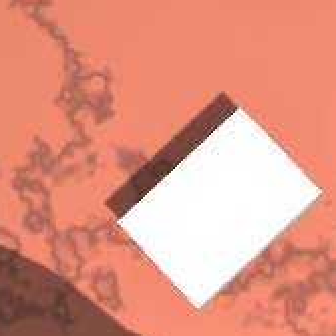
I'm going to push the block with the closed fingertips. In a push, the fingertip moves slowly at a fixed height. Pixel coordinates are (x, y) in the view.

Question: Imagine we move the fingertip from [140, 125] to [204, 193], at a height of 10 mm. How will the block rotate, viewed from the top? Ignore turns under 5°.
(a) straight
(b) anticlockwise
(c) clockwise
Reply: a
